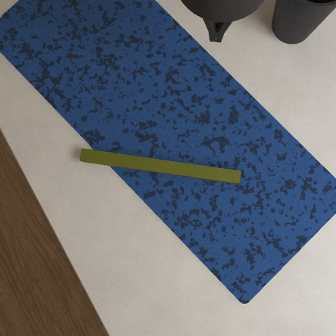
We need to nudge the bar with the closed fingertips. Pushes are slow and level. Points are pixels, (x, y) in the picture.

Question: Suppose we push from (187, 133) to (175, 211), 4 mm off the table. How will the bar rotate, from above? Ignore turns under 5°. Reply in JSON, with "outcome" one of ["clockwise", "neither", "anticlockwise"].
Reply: {"outcome": "clockwise"}
